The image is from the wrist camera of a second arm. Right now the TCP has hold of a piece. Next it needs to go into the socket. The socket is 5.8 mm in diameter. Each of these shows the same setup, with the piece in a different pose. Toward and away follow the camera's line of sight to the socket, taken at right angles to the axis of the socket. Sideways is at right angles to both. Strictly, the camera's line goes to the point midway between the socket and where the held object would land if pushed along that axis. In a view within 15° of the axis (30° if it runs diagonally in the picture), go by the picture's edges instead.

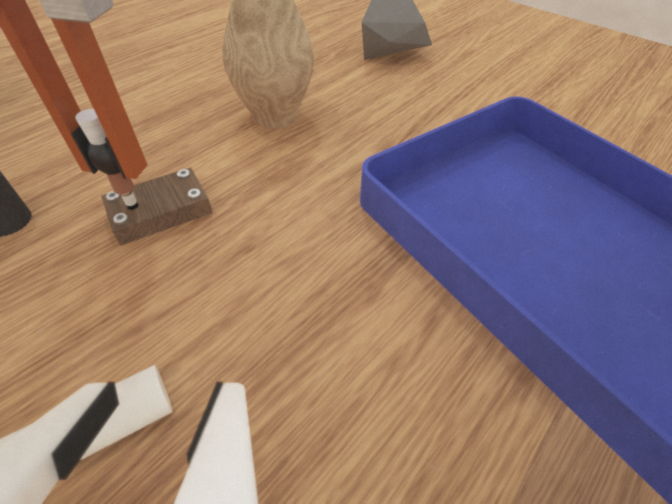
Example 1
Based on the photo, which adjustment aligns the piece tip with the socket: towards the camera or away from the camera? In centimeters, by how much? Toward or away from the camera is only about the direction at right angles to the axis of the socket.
0.00 cm
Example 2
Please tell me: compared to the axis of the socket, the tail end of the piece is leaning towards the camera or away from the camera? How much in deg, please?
0°

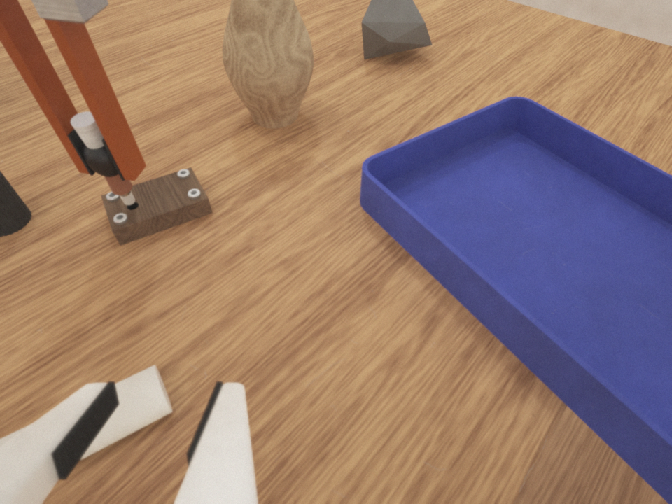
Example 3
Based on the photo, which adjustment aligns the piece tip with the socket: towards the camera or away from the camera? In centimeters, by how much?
away, 0.12 cm
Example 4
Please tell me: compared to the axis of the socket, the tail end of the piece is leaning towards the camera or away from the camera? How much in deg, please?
towards, 5°

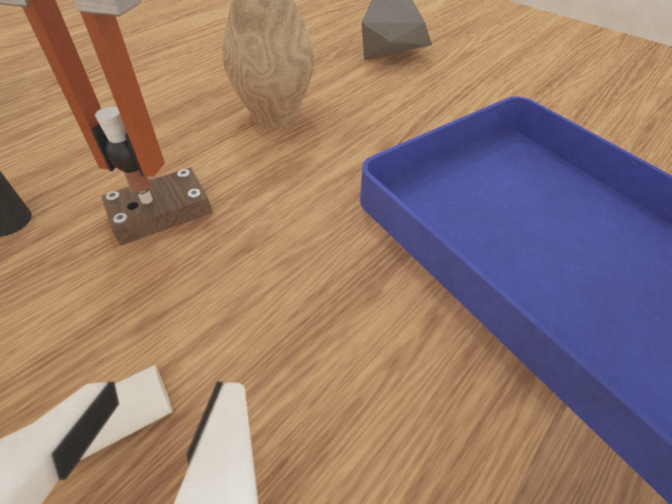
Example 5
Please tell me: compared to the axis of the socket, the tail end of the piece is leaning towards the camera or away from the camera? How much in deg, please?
0°

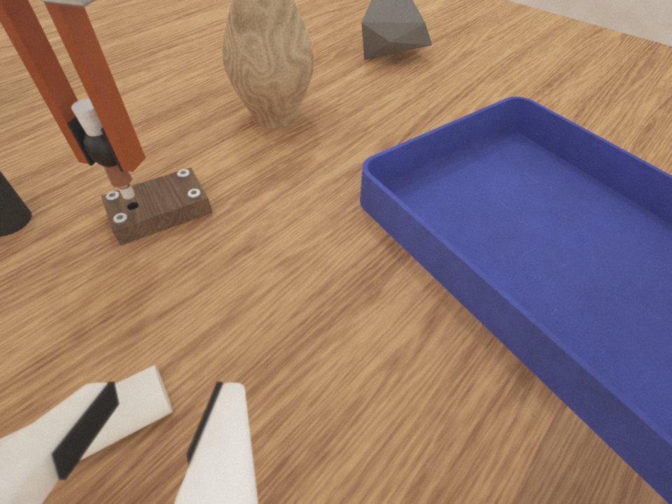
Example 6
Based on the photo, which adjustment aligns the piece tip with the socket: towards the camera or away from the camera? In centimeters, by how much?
away, 0.11 cm
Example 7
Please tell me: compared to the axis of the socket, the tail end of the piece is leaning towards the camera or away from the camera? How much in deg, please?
towards, 1°

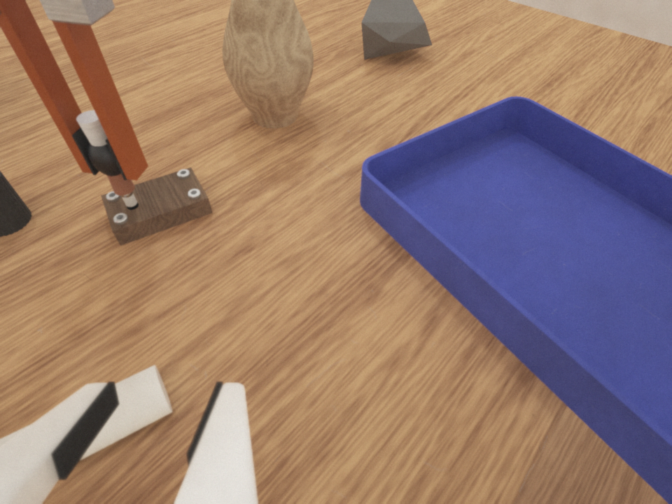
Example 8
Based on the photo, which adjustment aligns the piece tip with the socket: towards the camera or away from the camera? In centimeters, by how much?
0.00 cm
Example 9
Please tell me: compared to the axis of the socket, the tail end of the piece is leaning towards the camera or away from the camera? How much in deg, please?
0°

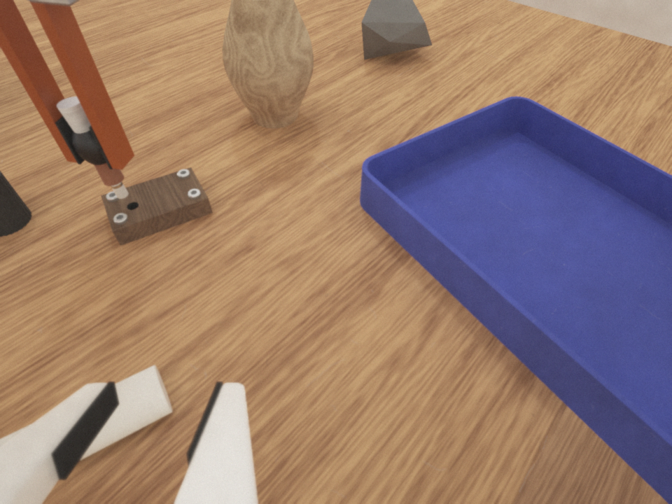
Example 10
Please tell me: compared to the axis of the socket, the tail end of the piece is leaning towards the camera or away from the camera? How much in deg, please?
away, 5°

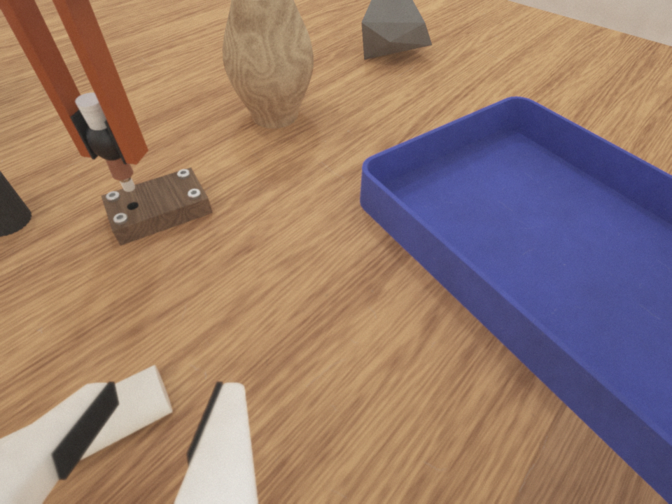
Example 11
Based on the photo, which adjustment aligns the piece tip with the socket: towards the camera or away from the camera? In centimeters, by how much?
towards, 0.23 cm
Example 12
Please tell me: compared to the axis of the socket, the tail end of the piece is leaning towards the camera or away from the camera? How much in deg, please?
towards, 3°

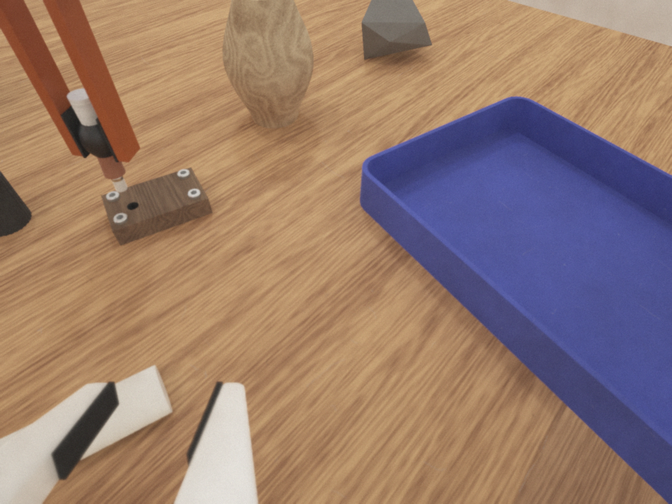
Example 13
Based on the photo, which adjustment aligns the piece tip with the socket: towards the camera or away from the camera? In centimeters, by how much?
towards, 0.23 cm
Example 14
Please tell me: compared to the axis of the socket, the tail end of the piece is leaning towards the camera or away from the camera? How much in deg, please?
0°
